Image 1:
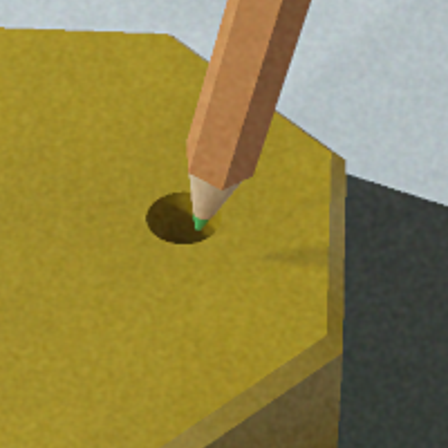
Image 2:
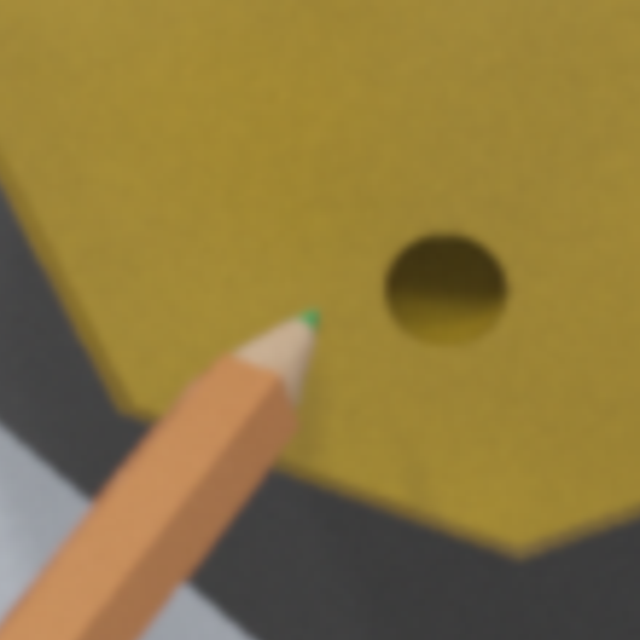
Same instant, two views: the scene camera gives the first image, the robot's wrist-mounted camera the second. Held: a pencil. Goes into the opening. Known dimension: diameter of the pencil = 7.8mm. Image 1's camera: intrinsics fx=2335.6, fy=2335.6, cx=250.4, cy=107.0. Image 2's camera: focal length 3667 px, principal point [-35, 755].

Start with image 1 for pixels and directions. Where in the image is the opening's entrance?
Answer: [183, 217]
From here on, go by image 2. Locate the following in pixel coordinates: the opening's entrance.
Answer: [445, 290]
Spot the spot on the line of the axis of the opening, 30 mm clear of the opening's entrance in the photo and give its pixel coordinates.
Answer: [413, 478]
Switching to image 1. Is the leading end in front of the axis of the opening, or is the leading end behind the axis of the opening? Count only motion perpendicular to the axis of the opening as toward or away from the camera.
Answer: in front
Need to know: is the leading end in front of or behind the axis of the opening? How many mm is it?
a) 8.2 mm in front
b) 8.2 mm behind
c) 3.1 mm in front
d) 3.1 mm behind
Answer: a
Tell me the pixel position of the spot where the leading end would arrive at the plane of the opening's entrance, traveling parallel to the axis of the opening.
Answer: [198, 269]
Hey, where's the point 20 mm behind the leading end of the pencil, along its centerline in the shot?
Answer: [231, 120]
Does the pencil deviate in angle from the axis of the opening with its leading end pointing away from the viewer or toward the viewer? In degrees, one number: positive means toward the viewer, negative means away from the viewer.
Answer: -13
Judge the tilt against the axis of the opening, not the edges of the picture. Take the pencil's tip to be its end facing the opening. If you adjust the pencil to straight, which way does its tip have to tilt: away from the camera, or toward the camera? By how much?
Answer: Toward the camera, 13 degrees
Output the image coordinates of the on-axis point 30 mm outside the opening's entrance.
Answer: [182, 8]
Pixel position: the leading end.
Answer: [198, 227]
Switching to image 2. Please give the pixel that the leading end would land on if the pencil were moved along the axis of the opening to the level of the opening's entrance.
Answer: [324, 277]
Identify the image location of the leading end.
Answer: [315, 313]
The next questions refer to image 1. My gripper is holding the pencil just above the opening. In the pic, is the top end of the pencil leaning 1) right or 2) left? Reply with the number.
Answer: 1
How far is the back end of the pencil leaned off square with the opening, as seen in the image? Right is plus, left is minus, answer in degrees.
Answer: 10°
